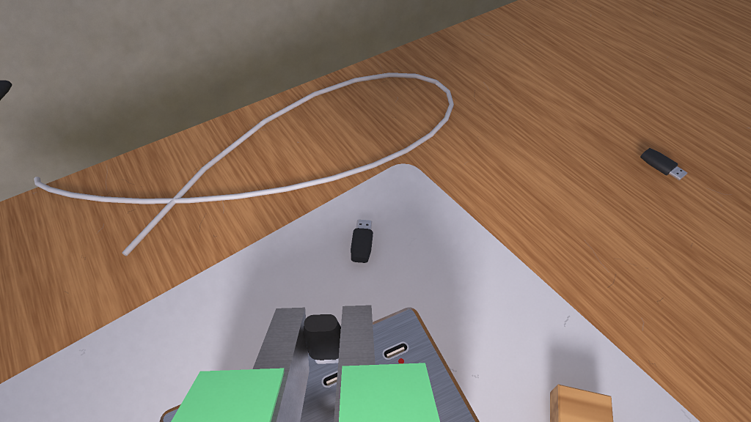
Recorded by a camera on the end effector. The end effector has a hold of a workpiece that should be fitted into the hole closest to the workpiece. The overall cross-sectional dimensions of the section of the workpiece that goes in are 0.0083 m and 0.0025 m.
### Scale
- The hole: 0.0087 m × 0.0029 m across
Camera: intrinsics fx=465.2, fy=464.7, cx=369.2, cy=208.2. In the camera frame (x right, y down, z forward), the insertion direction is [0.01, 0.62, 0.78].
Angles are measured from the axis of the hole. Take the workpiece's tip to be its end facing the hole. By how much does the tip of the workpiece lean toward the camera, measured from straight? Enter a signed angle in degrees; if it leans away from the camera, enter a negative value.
2°

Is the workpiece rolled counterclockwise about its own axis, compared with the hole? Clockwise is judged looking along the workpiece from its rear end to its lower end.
No

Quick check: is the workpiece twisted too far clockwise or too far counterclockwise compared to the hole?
clockwise

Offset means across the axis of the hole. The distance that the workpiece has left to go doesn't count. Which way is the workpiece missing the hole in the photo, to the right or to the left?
It's missing it to the left.

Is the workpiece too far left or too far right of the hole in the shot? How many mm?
Left, 1.0 mm

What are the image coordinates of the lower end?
(328, 359)

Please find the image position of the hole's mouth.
(335, 377)

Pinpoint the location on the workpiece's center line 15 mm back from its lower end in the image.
(324, 339)

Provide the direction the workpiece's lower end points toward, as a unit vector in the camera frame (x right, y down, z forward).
[0.02, 0.64, 0.77]

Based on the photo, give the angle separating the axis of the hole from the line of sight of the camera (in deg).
19

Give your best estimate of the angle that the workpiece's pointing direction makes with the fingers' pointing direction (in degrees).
53

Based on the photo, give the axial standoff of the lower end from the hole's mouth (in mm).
17.2

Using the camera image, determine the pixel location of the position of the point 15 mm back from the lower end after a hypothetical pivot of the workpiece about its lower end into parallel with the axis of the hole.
(324, 340)

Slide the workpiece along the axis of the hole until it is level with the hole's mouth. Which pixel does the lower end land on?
(332, 378)

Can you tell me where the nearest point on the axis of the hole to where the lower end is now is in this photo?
(332, 359)
